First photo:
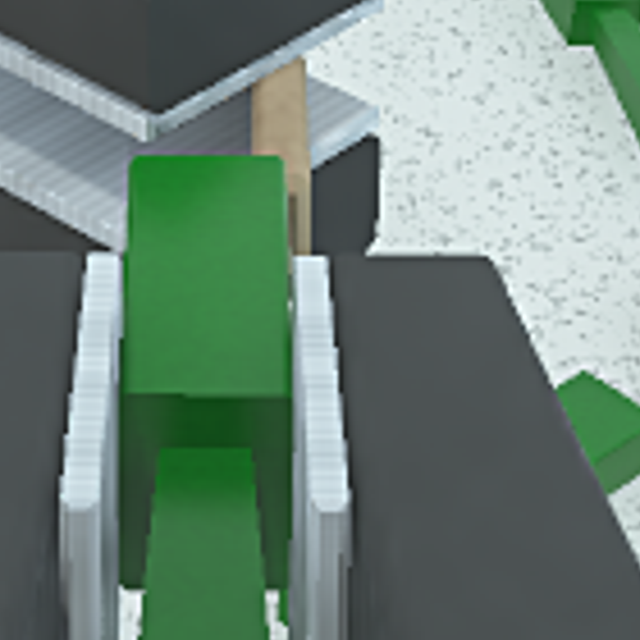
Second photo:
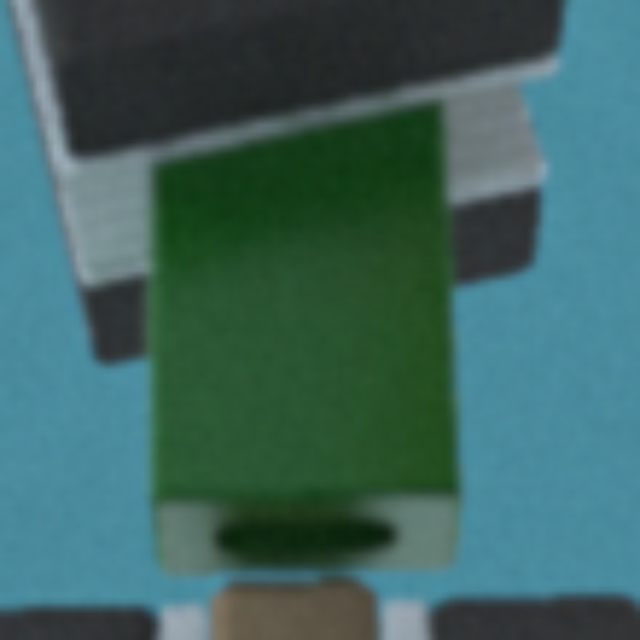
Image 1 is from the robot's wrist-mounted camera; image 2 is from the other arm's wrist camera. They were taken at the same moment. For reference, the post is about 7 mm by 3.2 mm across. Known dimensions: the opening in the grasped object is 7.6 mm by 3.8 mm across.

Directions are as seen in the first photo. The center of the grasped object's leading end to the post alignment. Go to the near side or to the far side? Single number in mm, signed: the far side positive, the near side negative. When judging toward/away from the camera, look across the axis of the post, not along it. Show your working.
The first photo: leading end at [206, 245], post at [282, 233]
The second photo: leading end at [306, 537], post at [293, 584]
Let g be the gap along the axis, d the offset away from the first photo's camera, and s the offset to the right in the first photo
s ≈ -4.2 mm
In the first photo it looks 0.5 mm out along the axis: 0.57 g + 0.82 d + 0.02 s = 0.5
In the second photo it looks 1.9 mm out along the axis: 0.94 g - 0.01 d - 0.35 s = 1.9
Solving: g = 0.5 mm, d = 0.4 mm
Answer: -0.4
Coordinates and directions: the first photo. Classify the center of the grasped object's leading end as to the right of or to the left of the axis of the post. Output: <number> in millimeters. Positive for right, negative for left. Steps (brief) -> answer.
Leading end at [206, 245], post at [282, 233]
Gap along the axis ≈ 0.5 mm
Pushed straight on, it lands at [207, 241]
Its miss has a component of 75.6 px left
Scale that way ≈ 17.81 px/mm
Offset = 75.6 / 17.81 = 4.2 mm
Answer: -4.2
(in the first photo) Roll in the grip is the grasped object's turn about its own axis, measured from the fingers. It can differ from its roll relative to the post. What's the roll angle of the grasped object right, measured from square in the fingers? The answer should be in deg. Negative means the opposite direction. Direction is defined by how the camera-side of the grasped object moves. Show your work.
Across its leading end, its midline runs from [129, 245] to [284, 246]
Square in the fingers, that would run from [129, 245] to [284, 246]
So it's rolled about 0°
Answer: 0
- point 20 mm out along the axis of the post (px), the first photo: [290, 463]
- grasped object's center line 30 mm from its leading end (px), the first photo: [204, 616]
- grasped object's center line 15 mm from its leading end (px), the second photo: [299, 206]
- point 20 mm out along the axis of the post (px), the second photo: [285, 157]
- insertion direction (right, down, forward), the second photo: [0.03, 0.88, -0.47]
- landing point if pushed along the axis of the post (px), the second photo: [306, 547]
